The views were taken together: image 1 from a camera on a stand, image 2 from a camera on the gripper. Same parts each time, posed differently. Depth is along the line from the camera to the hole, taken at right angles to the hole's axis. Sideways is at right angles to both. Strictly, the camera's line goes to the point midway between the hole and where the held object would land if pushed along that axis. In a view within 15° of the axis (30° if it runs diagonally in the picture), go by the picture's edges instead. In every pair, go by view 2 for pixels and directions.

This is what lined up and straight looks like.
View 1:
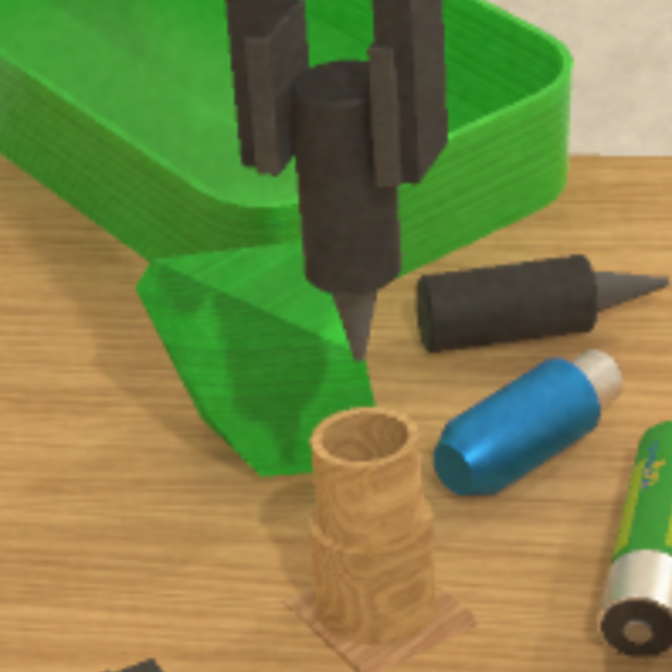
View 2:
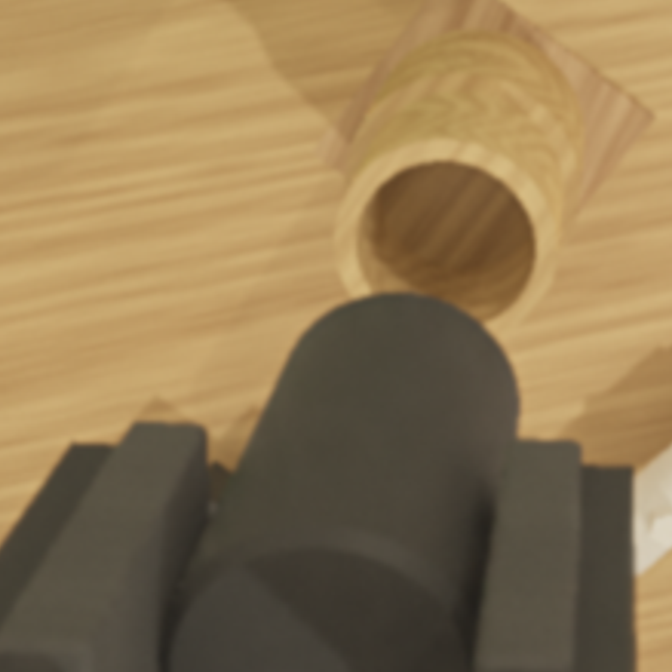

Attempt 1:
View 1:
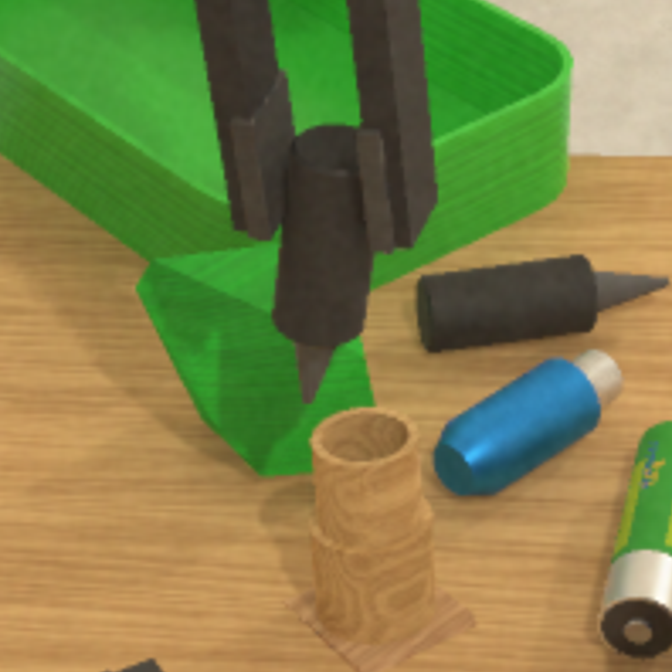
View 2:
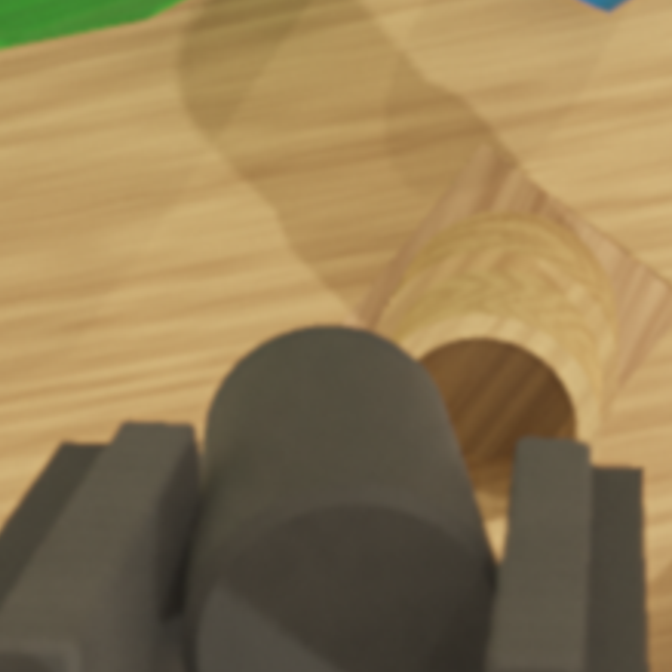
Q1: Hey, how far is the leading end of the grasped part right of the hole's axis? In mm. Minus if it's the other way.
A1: -16.4
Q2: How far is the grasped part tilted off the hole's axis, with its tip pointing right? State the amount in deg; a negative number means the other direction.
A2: -10
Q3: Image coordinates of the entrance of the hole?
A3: (481,430)
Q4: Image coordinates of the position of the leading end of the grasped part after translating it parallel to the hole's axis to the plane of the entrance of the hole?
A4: (324,364)

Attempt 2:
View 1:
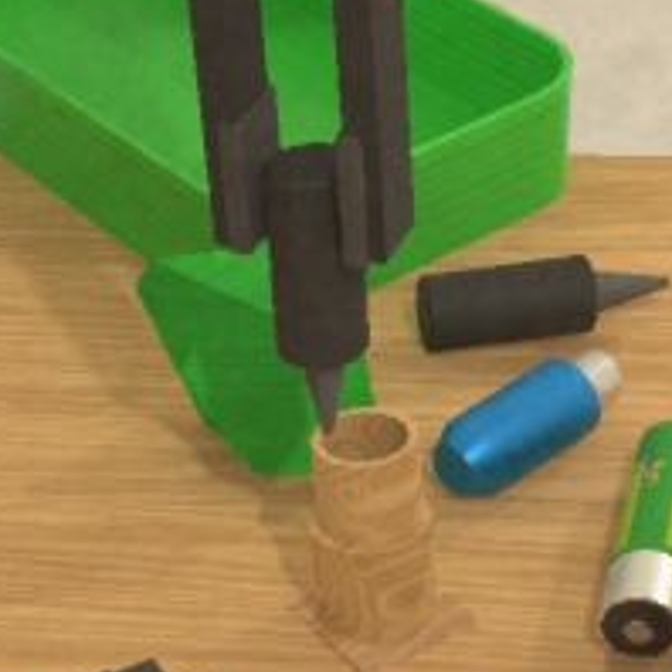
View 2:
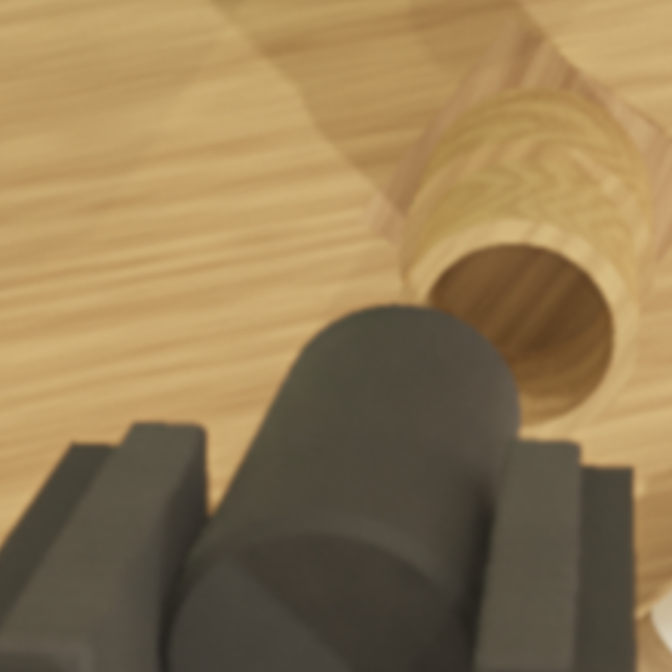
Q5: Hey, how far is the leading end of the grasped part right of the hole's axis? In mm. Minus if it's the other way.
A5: -8.3
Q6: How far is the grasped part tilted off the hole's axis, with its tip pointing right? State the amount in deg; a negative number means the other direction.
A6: 0
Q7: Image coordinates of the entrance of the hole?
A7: (516,336)
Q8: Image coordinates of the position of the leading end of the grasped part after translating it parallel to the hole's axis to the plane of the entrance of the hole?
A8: (427,333)
